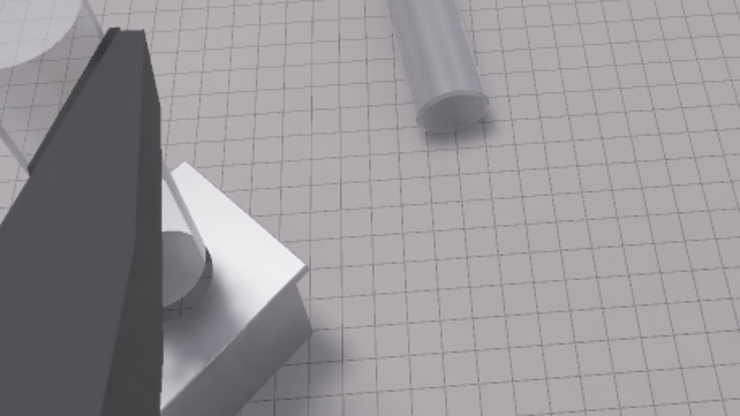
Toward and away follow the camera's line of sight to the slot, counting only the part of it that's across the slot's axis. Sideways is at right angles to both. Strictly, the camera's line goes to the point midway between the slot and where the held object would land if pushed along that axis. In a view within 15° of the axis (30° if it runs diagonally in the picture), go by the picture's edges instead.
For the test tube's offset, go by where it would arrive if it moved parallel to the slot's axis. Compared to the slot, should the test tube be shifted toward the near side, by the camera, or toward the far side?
Toward the far side, 2 mm.

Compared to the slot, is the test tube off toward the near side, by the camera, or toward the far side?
Toward the near side, 2 mm.

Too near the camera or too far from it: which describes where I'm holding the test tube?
Too near the camera.
